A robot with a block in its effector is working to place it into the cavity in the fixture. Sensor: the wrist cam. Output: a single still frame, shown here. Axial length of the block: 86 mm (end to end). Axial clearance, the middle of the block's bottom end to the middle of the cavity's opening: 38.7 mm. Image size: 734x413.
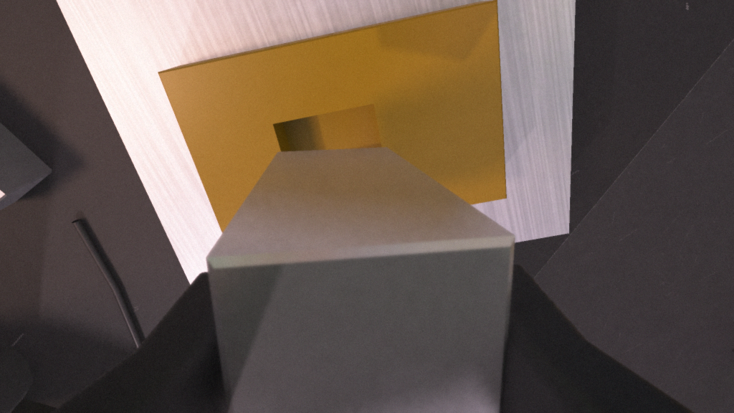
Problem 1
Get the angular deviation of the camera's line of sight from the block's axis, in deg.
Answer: 15°
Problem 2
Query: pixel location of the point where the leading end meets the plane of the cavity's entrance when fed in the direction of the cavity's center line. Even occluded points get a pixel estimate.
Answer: (340, 161)
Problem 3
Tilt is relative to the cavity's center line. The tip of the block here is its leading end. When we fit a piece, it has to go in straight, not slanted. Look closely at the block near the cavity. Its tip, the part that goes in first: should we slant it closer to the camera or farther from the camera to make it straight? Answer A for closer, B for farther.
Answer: A
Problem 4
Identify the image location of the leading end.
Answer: (335, 201)
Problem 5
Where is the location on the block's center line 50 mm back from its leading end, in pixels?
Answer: (347, 263)
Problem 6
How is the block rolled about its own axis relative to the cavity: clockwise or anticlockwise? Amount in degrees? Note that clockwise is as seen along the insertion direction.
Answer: Clockwise, 10°
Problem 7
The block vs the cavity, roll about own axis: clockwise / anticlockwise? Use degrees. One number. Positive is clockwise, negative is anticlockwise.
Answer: +10
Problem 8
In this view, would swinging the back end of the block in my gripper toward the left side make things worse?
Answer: No
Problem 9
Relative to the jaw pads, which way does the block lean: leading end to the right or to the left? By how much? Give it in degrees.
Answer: Left, 6°
